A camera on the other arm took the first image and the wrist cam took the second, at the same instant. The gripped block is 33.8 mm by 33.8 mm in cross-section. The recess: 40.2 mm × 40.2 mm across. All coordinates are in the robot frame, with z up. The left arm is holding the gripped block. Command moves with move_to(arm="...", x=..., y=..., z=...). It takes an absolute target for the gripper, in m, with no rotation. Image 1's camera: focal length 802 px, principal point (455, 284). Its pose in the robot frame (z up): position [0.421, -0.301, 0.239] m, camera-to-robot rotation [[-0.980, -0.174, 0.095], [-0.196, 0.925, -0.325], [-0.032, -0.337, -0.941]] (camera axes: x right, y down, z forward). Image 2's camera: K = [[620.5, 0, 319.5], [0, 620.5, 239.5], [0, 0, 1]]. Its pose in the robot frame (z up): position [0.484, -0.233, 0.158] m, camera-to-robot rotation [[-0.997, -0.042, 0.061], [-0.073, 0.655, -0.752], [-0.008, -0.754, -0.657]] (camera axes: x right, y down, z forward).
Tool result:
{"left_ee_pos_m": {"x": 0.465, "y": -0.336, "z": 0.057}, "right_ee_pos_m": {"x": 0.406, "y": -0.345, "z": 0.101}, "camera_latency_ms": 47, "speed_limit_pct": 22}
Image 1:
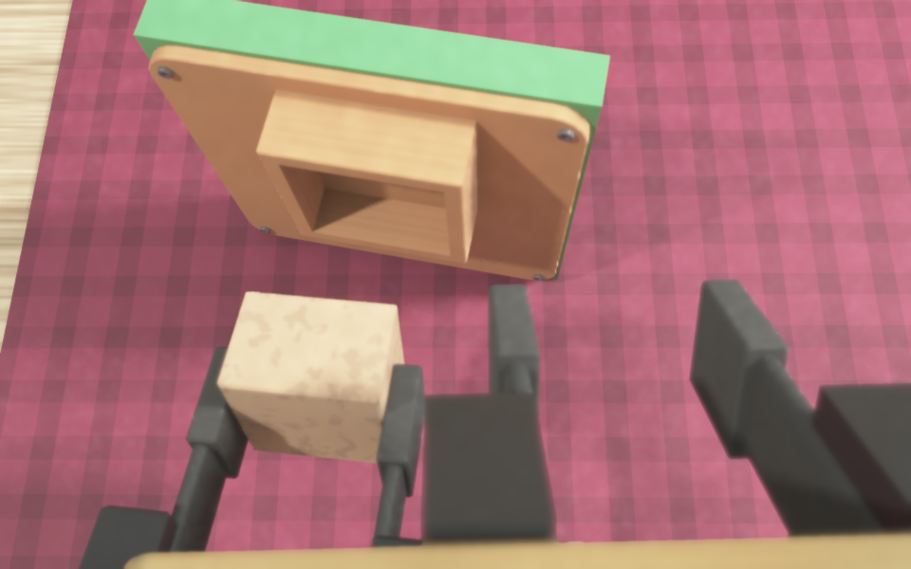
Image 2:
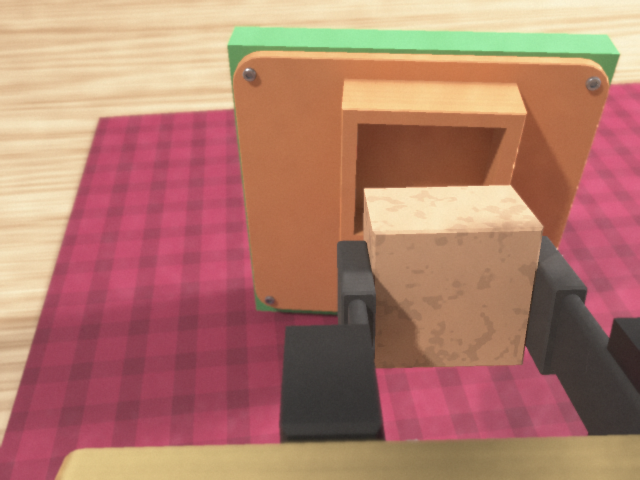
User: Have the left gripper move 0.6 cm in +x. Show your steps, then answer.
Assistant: Now at {"x": 0.465, "y": -0.336, "z": 0.057}
Move by {"x": 0.006, "y": 0.000, "z": 0.000}
x: 0.465 + 0.006 = 0.471
y: -0.336 + 0.000 = -0.336
z: 0.057 + 0.000 = 0.057
Answer: move_to(arm="left", x=0.471, y=-0.336, z=0.057)
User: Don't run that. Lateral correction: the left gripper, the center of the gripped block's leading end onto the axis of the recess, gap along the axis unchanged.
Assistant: move_to(arm="left", x=0.465, y=-0.336, z=0.051)
